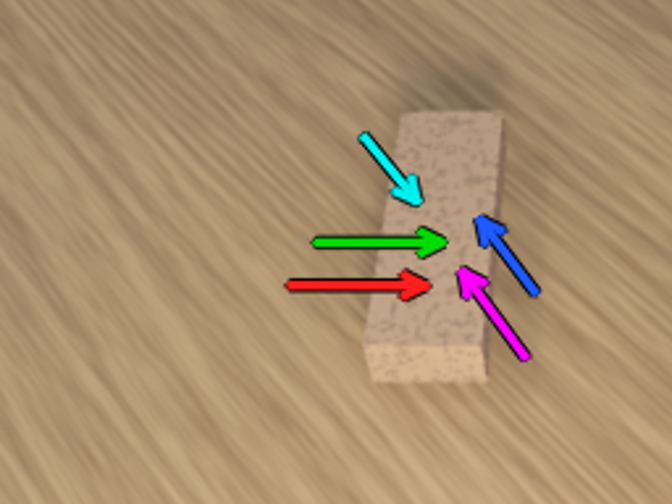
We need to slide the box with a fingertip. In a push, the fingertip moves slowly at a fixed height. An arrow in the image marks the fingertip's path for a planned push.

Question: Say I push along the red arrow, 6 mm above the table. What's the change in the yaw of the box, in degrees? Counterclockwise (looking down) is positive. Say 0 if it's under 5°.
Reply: 20
